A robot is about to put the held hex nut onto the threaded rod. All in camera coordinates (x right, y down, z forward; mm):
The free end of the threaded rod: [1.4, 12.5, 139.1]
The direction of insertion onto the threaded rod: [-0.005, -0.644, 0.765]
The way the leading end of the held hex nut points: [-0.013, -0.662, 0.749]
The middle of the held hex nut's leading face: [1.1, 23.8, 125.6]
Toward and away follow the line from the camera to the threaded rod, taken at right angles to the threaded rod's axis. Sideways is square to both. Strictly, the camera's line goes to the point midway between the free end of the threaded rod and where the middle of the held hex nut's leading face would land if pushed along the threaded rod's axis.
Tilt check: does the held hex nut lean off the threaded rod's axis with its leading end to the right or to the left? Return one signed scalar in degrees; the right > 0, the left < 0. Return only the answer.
0
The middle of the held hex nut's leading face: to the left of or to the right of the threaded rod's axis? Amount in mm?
Left, 0.4 mm
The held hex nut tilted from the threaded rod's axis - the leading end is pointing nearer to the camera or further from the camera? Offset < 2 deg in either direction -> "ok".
ok
